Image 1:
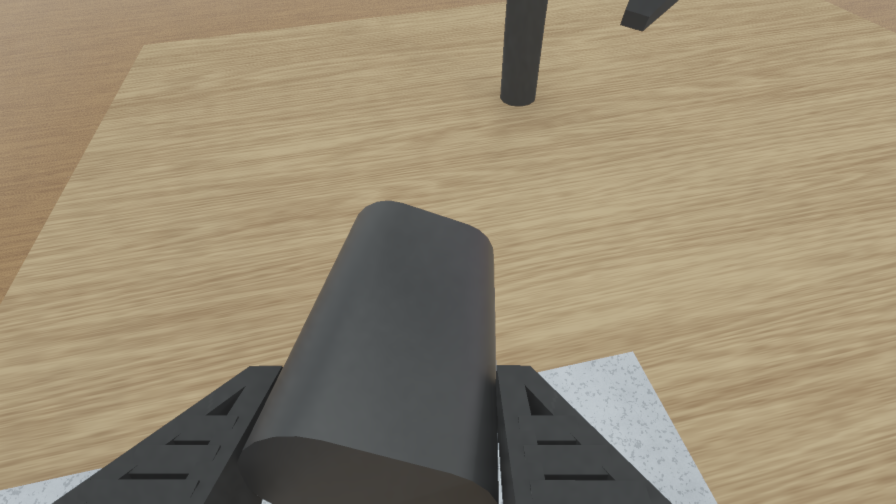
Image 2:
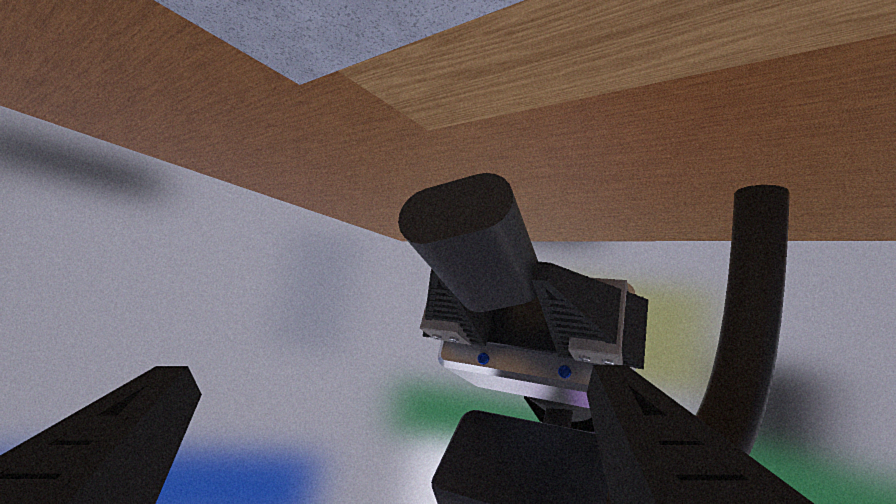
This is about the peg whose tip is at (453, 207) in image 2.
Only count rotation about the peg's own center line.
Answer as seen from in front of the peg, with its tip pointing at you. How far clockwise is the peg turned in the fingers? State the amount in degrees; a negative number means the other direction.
-19
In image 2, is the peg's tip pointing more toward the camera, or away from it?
toward
